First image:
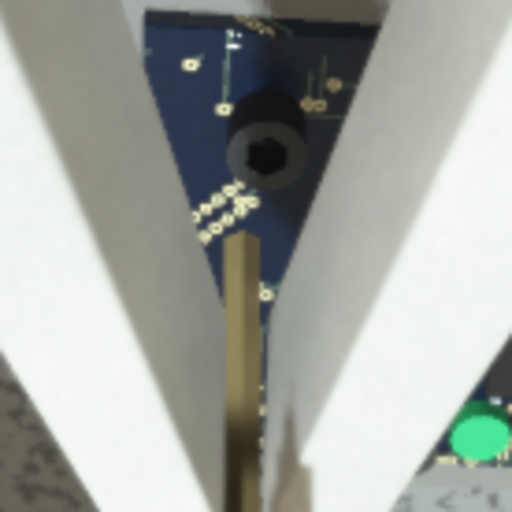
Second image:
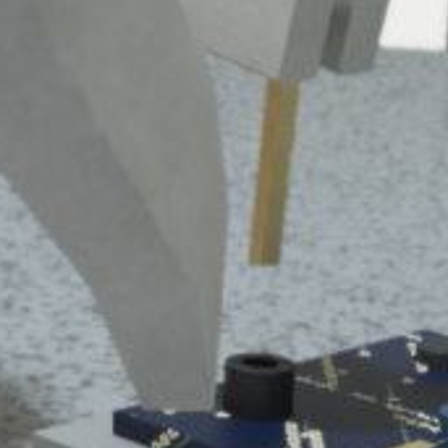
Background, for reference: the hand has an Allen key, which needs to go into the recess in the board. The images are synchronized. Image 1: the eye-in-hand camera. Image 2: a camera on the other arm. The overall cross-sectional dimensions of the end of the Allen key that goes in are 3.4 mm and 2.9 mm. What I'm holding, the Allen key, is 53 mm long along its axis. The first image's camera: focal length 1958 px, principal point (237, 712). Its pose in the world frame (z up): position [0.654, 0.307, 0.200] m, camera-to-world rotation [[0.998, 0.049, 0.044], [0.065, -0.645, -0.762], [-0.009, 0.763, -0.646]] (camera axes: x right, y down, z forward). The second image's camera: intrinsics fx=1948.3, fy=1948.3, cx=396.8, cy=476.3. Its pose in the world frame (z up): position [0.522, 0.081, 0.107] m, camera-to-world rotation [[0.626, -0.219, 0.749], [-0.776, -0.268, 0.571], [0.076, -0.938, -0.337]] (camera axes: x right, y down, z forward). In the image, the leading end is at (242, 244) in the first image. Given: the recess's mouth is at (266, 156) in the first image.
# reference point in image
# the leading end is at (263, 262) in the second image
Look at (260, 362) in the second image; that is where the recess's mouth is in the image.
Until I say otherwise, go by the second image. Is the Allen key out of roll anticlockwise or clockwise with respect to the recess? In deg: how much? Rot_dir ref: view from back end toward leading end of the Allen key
3° anticlockwise

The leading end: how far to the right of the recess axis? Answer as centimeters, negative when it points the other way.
0.0

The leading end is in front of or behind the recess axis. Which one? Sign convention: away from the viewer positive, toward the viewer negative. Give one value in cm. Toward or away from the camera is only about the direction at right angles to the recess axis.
-0.2

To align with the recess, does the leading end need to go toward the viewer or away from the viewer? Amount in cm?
0.2 cm away

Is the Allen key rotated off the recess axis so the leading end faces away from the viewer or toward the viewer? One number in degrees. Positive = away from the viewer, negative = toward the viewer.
+2

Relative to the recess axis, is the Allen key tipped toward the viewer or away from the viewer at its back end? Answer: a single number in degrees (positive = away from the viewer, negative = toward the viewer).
-2

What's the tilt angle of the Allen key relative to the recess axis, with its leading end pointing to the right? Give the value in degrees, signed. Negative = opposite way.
-3
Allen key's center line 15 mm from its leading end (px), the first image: (242, 366)
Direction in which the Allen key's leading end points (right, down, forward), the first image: [0.00, -0.80, 0.60]
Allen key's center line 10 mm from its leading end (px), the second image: (275, 161)
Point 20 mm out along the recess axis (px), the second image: (271, 165)
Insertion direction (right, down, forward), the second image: [-0.08, 0.94, 0.34]
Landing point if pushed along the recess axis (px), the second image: (258, 369)
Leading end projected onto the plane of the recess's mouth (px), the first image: (243, 169)
